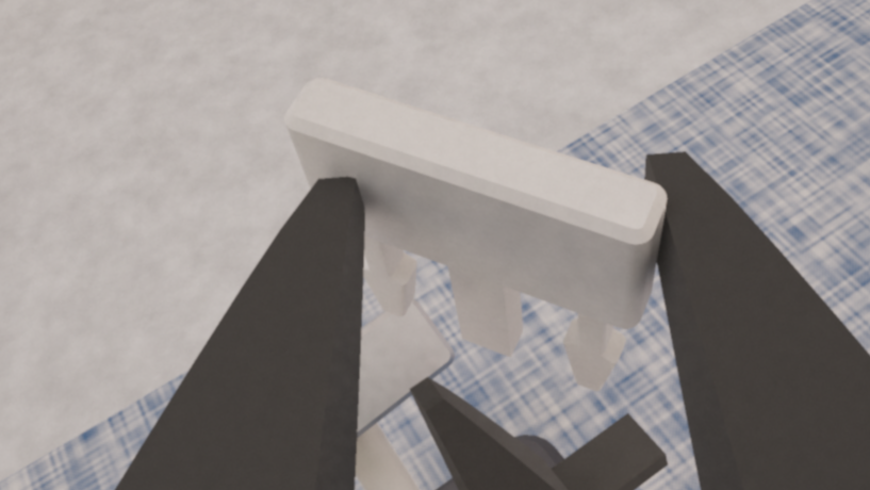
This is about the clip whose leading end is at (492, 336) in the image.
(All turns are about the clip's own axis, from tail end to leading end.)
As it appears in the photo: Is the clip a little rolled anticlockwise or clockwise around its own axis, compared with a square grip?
clockwise
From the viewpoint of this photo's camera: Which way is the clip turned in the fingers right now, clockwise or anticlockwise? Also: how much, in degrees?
clockwise, 27°
